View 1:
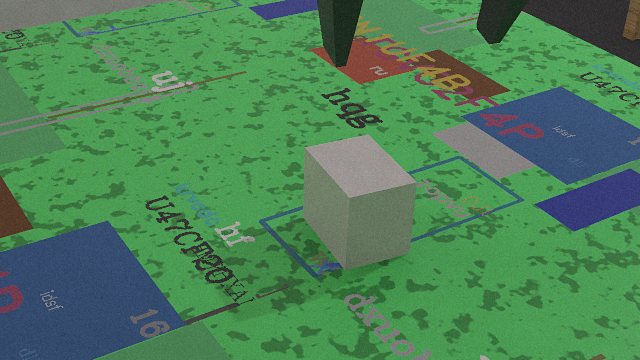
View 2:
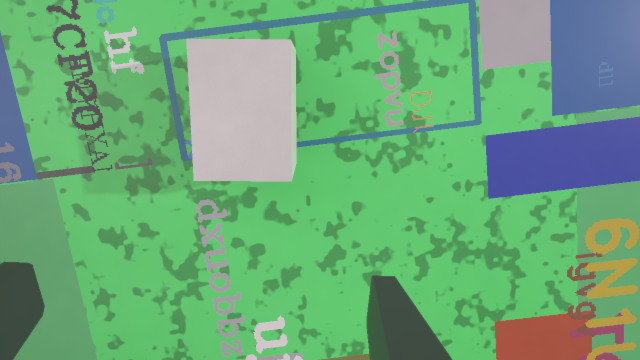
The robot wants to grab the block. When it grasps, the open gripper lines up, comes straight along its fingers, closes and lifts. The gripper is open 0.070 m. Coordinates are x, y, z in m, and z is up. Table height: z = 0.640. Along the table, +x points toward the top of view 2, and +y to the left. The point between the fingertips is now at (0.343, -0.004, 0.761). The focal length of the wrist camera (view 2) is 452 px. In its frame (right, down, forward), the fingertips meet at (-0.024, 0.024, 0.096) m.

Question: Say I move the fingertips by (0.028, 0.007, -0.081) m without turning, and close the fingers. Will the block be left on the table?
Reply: No

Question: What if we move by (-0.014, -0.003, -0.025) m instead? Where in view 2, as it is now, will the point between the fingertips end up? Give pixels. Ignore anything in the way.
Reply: (242, 299)

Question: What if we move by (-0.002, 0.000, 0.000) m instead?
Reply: (205, 298)

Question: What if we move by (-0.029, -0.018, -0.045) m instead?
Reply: (297, 313)

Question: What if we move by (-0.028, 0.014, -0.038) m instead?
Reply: (192, 321)

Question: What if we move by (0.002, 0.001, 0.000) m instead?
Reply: (199, 284)

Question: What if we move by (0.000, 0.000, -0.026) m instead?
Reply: (227, 249)
